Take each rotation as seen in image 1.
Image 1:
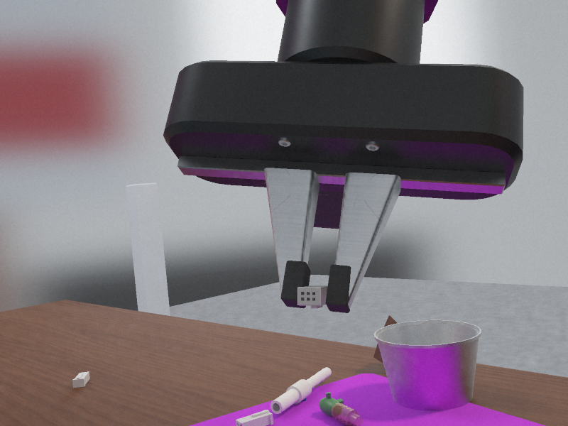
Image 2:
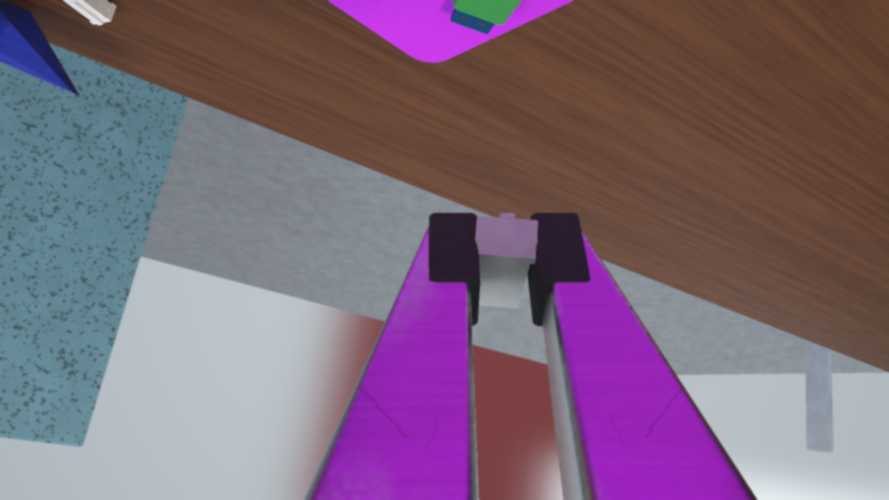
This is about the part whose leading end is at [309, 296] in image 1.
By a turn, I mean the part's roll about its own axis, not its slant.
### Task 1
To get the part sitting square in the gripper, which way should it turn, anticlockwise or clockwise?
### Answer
Clockwise

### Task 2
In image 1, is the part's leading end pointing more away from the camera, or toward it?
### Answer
Toward

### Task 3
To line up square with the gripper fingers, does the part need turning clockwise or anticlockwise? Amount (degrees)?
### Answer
5 degrees clockwise
